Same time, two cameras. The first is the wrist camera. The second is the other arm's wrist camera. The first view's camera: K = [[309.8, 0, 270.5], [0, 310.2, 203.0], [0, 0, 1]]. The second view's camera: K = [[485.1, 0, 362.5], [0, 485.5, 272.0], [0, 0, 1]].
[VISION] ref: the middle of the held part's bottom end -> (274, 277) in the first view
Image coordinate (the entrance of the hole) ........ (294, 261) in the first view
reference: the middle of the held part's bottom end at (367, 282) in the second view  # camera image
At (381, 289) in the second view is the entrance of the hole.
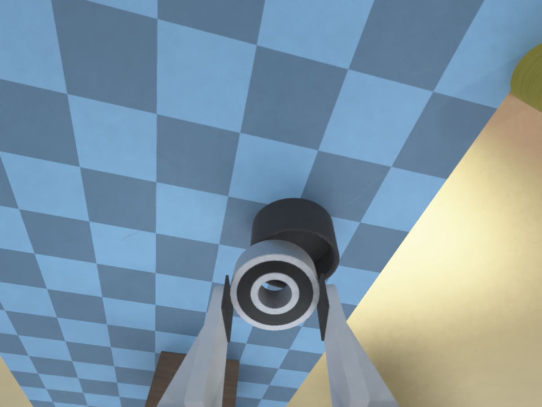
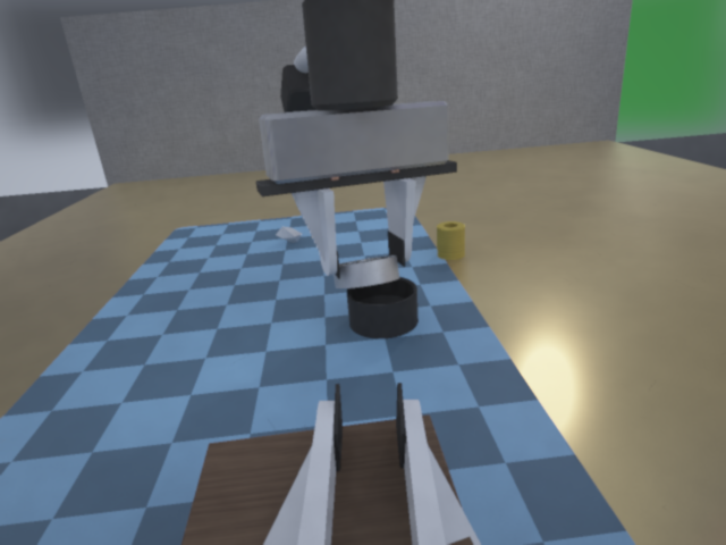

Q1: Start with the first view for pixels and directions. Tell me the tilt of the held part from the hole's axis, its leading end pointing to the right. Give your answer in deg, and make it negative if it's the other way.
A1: -2
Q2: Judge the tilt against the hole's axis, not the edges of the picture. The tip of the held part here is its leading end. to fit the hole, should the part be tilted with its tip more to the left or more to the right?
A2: right
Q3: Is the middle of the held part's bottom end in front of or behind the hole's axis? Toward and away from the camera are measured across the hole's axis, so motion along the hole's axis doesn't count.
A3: behind
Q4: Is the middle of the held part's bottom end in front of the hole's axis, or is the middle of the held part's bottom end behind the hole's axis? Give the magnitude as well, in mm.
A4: behind, 2.1 mm
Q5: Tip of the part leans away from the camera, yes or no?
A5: Yes
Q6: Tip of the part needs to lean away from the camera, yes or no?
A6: No
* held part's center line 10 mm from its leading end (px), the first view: (274, 289)
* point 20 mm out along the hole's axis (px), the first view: (295, 297)
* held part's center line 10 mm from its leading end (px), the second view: (365, 265)
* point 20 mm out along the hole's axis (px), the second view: (379, 258)
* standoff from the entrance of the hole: 7.5 mm
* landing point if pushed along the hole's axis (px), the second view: (368, 293)
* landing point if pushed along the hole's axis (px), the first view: (274, 264)
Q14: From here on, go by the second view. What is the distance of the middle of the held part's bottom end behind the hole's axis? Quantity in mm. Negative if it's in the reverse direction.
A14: -5.1
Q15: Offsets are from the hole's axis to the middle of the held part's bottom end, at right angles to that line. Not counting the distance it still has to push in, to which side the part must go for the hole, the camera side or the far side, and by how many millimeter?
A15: To the far side, 5.1 mm.
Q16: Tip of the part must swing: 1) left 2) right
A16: 1
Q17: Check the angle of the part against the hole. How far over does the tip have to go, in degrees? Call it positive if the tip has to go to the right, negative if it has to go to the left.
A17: -5°
